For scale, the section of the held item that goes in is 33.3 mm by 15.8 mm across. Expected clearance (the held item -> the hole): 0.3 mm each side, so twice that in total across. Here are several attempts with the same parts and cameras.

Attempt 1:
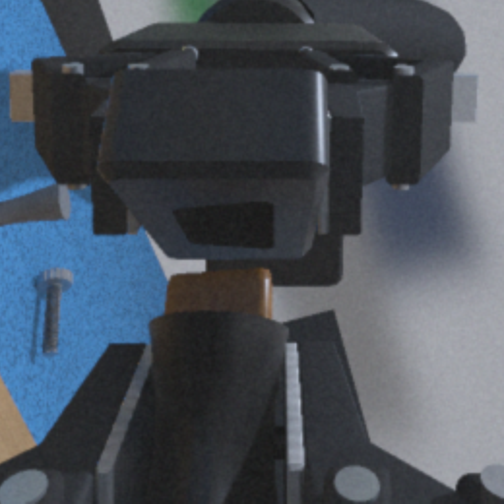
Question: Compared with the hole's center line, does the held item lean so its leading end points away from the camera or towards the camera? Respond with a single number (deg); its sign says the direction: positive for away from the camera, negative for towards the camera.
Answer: 0.0

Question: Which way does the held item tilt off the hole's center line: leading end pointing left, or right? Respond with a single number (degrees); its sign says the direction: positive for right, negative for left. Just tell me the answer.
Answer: 0.0

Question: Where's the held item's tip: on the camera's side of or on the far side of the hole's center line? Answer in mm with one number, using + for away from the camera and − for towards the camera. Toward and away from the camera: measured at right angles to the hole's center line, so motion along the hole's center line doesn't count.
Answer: 0.0
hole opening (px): [227, 228]
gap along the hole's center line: 9.4 mm

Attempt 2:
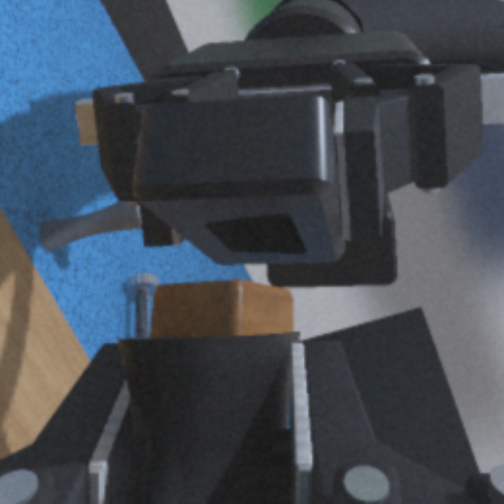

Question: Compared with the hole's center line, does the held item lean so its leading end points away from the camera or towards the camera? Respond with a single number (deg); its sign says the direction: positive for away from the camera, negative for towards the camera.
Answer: -5.0

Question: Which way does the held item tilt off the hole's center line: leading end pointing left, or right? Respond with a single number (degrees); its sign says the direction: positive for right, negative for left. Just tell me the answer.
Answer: -1.1

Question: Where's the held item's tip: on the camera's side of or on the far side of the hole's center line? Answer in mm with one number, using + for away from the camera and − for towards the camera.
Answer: -14.1
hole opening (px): [258, 237]
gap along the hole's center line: 11.1 mm

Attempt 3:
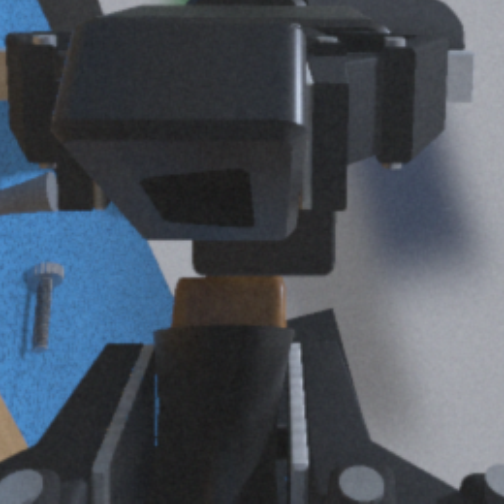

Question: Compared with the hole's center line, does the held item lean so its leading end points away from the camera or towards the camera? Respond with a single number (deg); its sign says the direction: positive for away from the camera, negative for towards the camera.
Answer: -2.7

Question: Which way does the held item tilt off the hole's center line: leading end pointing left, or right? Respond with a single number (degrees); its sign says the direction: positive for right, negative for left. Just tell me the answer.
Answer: 0.4

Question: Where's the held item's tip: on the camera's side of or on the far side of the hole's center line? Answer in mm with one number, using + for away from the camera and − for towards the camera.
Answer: 8.3
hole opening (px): [202, 202]
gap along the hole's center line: 11.4 mm

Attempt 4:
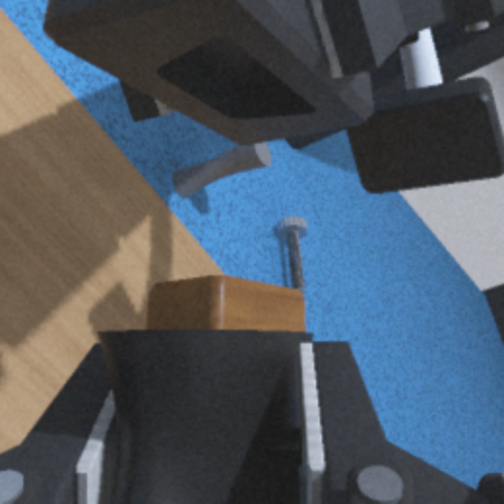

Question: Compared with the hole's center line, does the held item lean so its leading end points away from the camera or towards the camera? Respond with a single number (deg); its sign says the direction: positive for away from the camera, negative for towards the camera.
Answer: -0.2

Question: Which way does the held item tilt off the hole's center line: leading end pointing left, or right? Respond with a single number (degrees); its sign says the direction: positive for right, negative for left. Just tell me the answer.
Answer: 0.3

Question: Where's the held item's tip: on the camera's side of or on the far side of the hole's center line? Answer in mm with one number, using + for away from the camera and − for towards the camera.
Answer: 13.8
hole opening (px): [236, 88]
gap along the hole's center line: 29.6 mm

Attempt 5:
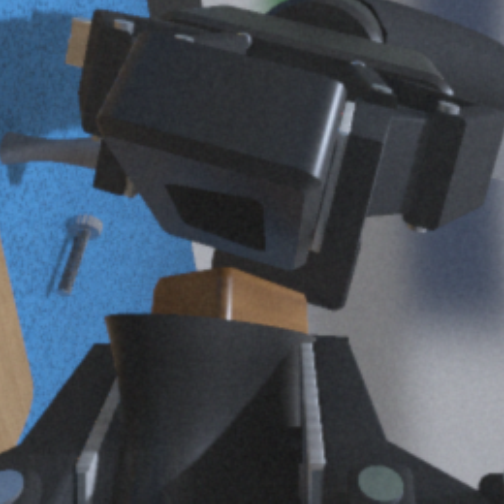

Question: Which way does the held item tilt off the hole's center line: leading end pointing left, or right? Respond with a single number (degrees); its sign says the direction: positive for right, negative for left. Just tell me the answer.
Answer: -15.9

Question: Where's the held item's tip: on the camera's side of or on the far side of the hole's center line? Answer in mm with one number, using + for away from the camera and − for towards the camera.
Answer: 3.0
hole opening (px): [219, 218]
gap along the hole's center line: 9.2 mm

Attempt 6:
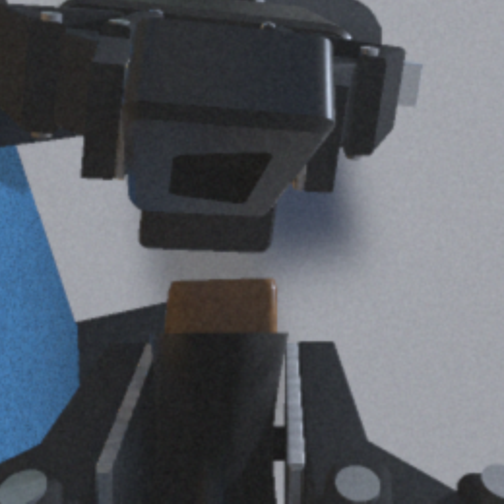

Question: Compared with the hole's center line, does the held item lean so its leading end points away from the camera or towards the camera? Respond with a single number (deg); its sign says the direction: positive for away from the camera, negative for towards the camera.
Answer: -2.6

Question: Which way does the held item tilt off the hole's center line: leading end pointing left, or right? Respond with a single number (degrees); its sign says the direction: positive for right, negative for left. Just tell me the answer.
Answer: -0.9

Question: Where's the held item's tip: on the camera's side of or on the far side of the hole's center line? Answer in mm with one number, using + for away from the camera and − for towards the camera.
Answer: -4.0
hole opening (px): [215, 179]
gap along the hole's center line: 19.1 mm

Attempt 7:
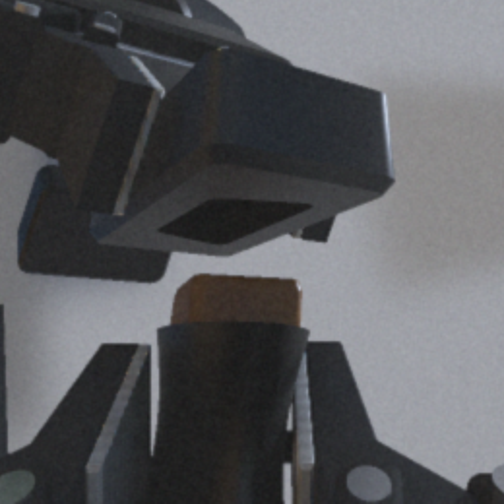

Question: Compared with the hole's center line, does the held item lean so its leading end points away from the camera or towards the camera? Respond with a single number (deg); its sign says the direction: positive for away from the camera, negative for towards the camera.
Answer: -1.7

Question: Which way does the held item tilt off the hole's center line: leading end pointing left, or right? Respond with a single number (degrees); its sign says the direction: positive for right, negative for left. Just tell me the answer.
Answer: 3.4

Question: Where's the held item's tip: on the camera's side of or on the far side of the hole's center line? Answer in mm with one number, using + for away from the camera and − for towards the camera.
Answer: 1.5
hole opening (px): [224, 222]
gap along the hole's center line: 10.1 mm

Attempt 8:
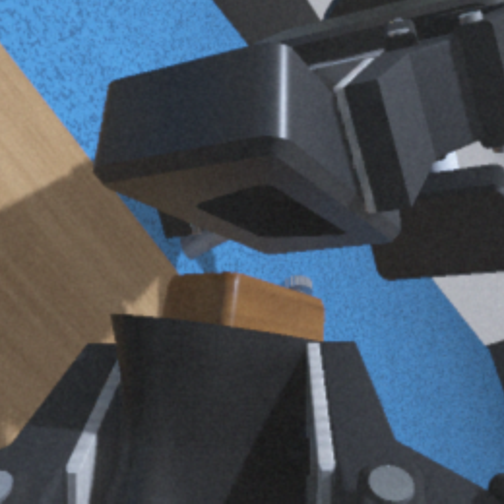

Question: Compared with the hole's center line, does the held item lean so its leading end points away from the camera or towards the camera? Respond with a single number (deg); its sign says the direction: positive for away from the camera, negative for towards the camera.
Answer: -2.6

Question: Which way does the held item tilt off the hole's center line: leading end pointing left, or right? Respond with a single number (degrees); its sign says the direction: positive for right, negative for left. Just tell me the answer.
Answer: 4.7

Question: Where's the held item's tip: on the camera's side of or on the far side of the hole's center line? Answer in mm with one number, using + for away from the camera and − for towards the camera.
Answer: 2.3
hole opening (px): [271, 217]
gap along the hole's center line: 10.8 mm
